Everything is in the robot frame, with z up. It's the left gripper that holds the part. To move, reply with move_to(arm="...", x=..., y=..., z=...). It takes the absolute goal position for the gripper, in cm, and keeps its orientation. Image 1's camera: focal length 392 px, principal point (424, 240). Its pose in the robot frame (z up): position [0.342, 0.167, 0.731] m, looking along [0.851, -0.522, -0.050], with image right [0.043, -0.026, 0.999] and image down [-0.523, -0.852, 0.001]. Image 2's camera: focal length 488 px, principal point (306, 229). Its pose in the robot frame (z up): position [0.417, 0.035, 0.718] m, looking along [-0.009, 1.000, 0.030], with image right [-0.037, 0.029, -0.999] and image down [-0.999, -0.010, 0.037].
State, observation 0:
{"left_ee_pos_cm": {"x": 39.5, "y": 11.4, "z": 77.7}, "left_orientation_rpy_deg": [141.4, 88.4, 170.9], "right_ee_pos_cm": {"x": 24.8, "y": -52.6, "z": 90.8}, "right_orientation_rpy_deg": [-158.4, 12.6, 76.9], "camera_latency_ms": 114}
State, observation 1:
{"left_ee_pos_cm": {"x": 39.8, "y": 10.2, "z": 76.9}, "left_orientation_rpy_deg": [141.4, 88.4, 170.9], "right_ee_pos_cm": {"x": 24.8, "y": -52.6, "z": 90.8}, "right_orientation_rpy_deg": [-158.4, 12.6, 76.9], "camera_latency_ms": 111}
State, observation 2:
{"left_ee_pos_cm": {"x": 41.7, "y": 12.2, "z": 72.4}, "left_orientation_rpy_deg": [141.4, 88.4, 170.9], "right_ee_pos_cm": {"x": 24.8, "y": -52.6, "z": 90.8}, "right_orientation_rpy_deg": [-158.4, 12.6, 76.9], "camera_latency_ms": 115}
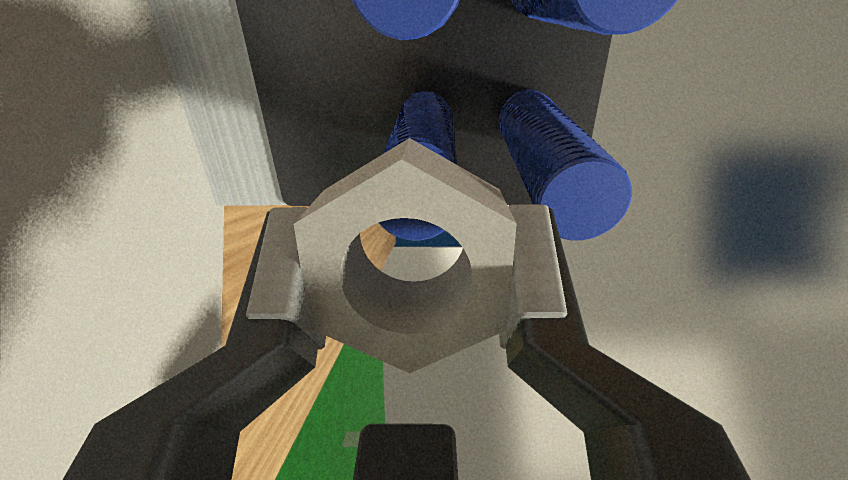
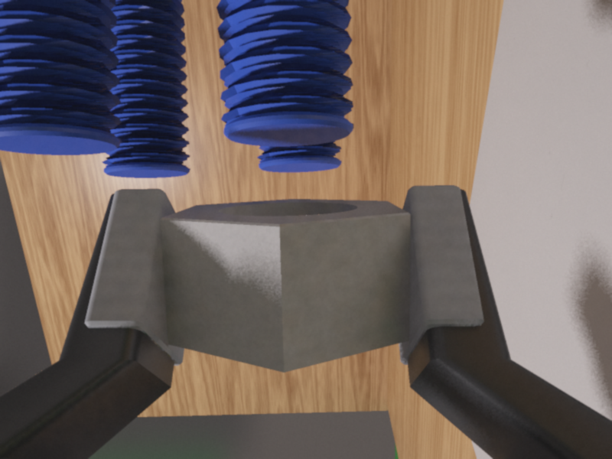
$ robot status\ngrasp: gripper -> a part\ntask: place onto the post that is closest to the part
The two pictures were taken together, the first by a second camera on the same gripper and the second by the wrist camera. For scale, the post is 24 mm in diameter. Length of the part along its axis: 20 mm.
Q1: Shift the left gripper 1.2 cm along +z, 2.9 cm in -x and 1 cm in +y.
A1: move_to(arm="left", x=38.8, y=13.2, z=73.6)
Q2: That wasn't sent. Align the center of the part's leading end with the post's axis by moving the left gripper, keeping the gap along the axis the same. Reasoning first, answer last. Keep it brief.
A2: Now at {"x": 41.7, "y": 12.2, "z": 72.4}
Move by {"x": 0.0, "y": 0.2, "z": 0.0}
x: 41.7 + 0.0 = 41.7
y: 12.2 + 0.2 = 12.4
z: 72.4 + 0.0 = 72.4
=> move_to(arm="left", x=41.7, y=12.4, z=72.4)
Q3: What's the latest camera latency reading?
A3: 115 ms
